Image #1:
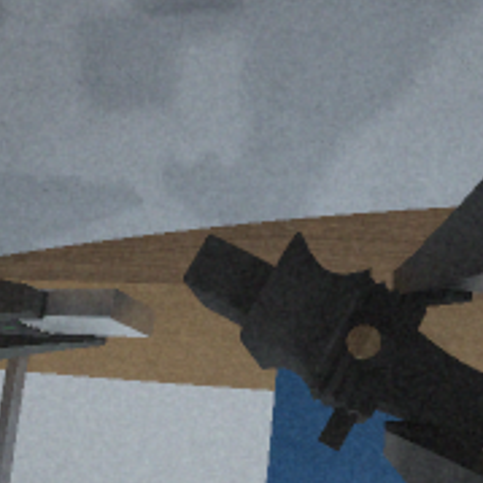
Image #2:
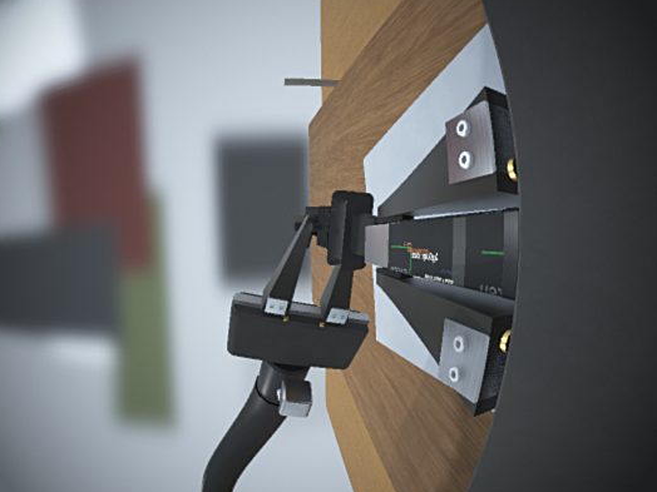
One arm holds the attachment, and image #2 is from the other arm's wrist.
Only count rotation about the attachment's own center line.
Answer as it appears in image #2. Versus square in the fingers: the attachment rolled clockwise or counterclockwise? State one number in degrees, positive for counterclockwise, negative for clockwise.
11
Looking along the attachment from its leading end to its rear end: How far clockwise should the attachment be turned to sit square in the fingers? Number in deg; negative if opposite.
11
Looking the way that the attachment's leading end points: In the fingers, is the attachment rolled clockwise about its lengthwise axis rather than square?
Yes
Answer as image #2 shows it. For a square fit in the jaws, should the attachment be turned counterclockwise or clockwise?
Clockwise
